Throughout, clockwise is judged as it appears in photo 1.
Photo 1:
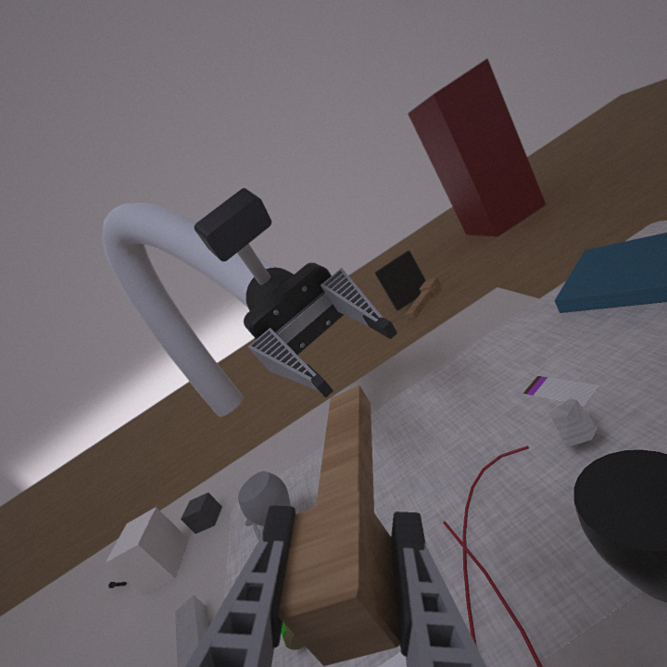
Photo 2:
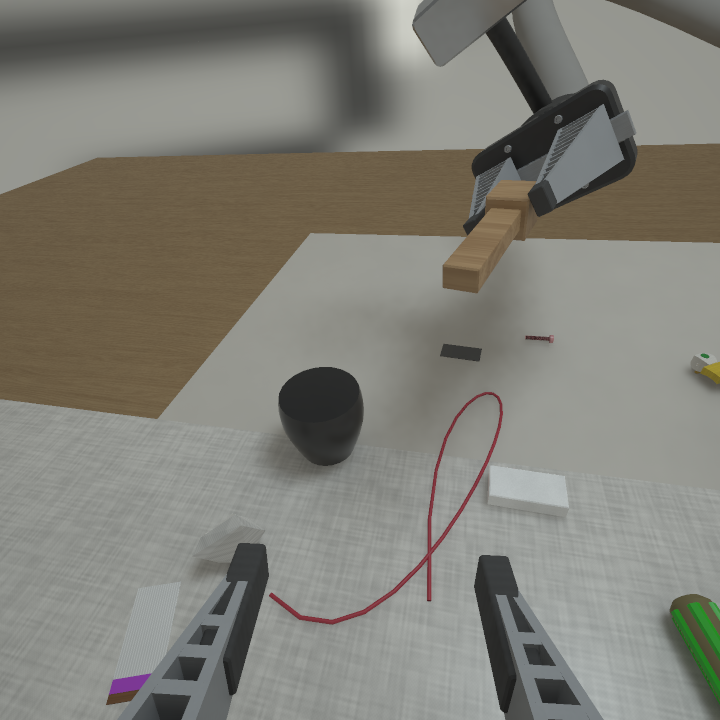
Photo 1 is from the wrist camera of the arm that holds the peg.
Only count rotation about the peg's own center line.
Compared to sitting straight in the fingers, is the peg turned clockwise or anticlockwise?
anticlockwise
